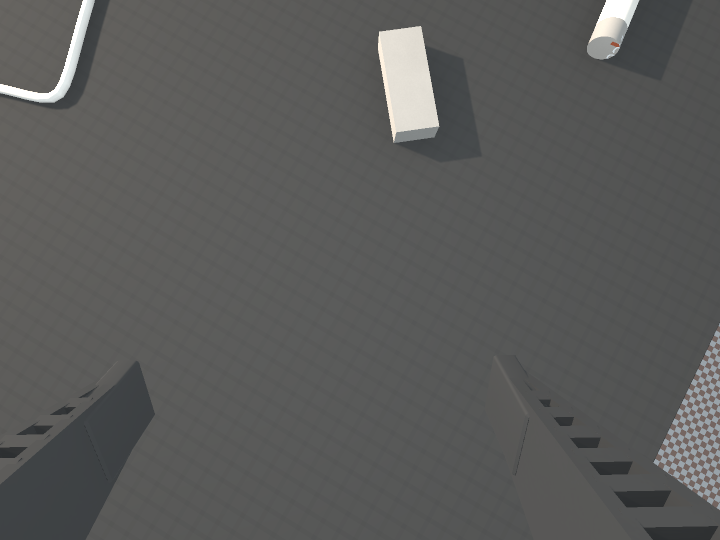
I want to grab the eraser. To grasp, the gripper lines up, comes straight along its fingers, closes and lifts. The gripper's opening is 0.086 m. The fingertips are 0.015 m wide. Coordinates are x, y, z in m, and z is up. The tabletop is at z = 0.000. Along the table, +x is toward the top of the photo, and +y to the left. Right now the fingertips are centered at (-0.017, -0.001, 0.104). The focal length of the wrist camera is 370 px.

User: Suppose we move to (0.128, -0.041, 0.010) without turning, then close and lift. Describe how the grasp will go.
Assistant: It's held firmly, and lifts cleanly.
